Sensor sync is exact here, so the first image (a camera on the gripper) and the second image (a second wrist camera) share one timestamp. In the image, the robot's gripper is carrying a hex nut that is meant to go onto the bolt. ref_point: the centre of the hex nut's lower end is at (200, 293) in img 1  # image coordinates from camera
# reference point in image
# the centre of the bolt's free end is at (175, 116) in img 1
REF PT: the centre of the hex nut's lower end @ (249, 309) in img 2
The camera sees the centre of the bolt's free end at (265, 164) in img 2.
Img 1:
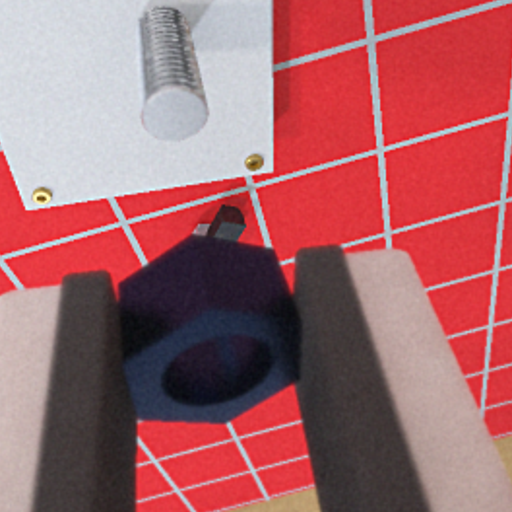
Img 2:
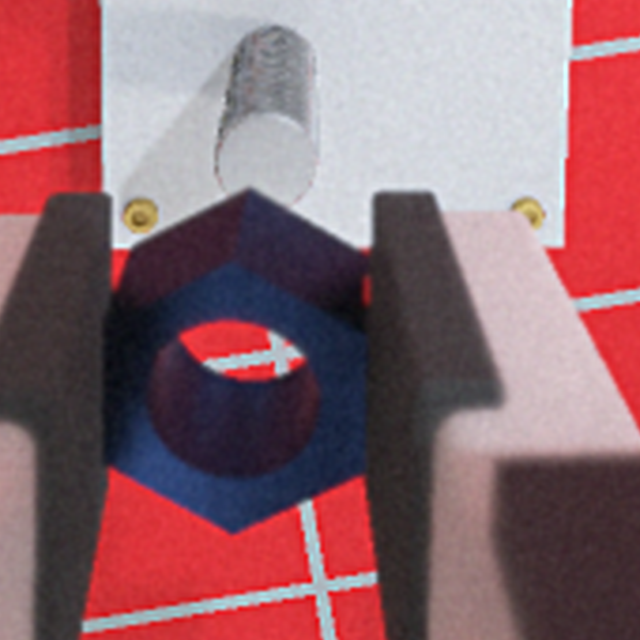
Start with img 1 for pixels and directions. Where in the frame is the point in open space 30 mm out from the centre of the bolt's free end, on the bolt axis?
(196, 267)

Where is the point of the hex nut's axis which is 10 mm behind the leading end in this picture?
(218, 370)

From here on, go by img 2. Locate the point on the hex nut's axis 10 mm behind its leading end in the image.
(232, 399)

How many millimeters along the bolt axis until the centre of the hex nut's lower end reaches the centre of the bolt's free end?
31 mm

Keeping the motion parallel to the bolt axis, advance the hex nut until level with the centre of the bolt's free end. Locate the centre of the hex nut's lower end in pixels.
(266, 136)

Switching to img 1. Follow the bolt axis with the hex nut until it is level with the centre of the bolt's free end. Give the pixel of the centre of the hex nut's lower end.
(177, 131)

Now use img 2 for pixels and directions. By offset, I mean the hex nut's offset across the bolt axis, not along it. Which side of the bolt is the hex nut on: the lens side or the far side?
the lens side

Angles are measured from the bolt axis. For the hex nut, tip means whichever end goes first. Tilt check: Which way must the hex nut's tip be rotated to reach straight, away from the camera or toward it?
The tip must be rotated 3° away from the camera.

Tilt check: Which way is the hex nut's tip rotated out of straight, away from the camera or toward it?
The tip is rotated 3° toward the camera.

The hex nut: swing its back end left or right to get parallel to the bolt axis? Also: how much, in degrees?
Right, 4°

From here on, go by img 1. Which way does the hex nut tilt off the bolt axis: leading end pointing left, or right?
Left

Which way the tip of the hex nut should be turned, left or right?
It should be turned to the right.
